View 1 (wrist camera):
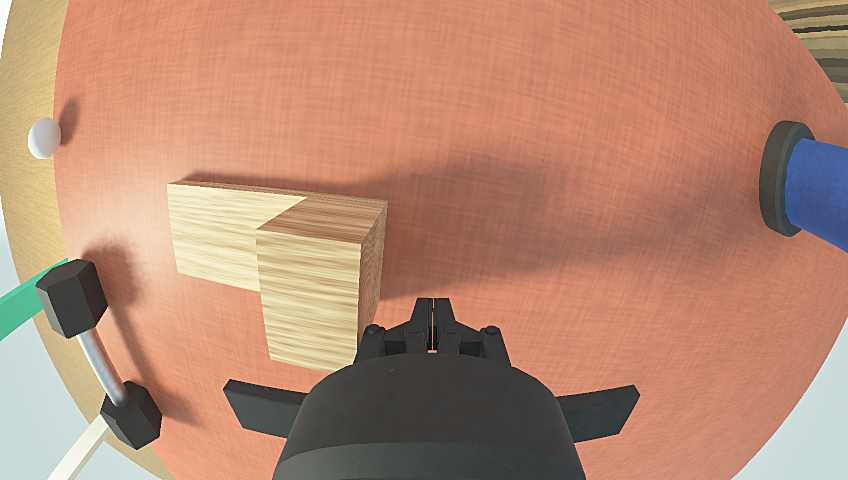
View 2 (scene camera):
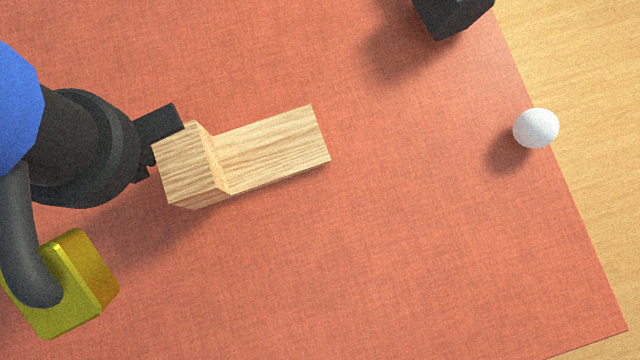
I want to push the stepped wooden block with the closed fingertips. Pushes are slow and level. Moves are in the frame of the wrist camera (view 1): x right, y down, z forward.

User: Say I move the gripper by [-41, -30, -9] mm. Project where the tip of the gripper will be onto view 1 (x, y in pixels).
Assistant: [337, 244]

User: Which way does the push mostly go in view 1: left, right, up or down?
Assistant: left

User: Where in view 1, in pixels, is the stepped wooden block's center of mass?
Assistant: [293, 260]

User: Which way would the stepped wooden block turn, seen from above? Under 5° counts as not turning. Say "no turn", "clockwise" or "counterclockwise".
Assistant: counterclockwise
